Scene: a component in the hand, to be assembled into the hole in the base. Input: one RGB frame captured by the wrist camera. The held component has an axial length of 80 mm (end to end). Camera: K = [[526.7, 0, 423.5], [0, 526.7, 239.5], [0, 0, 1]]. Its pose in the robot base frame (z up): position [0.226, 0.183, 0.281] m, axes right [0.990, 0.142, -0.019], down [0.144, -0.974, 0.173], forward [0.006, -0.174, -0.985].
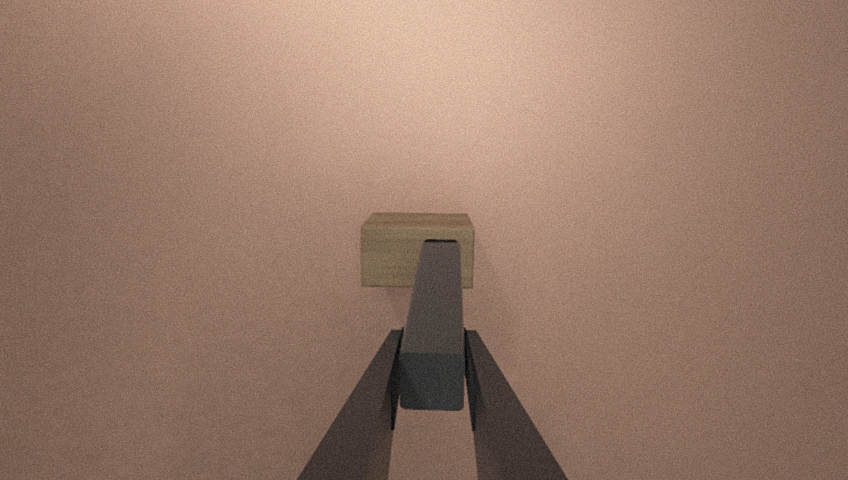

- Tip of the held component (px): [440, 261]
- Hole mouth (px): [440, 255]
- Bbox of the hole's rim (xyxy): [423, 239, 457, 272]
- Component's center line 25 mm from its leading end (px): [438, 287]

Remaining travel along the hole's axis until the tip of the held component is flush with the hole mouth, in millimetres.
Unclear from nearly end-on: about 19 to 43 mm. A side view would settle it.
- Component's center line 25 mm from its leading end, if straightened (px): [441, 278]
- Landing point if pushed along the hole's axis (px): [439, 242]

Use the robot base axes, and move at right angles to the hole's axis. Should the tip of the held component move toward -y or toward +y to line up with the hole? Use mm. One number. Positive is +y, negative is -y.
-6.1

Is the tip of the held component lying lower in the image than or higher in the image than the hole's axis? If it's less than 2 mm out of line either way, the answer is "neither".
Higher

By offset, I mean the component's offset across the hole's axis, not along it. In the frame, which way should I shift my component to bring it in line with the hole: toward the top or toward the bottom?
bottom

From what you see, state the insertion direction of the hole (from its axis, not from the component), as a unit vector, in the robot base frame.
[0.00, 0.00, -1.00]

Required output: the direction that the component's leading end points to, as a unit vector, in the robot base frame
[0.02, 0.13, -0.99]

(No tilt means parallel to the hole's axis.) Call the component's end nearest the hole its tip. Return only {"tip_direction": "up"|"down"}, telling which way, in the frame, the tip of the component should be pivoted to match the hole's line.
{"tip_direction": "down"}

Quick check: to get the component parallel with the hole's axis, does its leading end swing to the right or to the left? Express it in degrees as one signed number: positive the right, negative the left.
-2

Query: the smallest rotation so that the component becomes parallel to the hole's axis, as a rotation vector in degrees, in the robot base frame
[-8, 1, 0]
